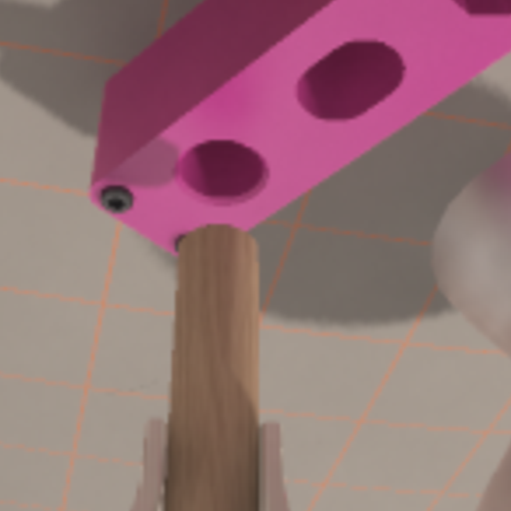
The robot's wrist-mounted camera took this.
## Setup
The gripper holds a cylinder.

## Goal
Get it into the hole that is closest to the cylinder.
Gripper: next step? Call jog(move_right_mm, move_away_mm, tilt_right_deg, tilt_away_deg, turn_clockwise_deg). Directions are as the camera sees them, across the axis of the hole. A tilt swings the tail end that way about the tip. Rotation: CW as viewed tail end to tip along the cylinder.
jog(0.2, -0.4, 0, 0, 0)
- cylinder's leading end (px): x=218, y=242
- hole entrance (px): x=221, y=173
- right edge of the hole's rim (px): x=263, y=175
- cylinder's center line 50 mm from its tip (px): x=212, y=476
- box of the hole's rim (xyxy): [179, 144, 263, 202]
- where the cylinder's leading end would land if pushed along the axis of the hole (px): x=220, y=175
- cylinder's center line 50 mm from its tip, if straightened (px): x=211, y=476
